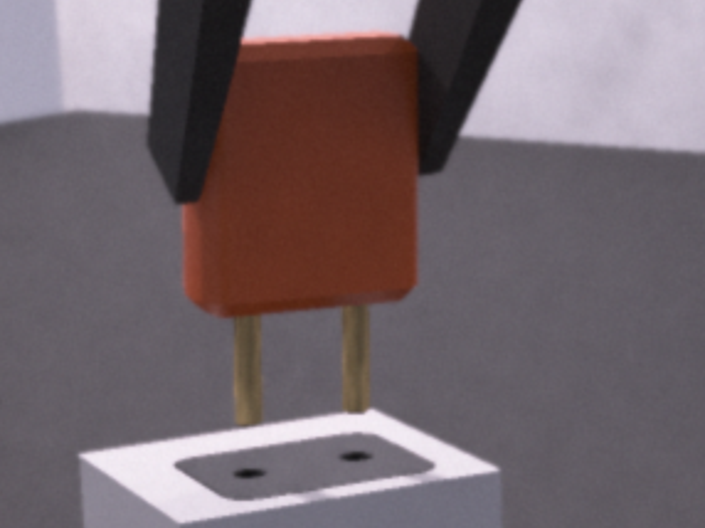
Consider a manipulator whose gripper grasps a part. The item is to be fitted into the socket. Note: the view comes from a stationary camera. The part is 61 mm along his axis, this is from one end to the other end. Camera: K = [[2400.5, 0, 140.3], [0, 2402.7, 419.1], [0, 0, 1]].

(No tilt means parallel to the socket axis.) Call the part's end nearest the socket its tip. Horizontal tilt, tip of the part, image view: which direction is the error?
Left
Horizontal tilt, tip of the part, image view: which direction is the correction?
Right
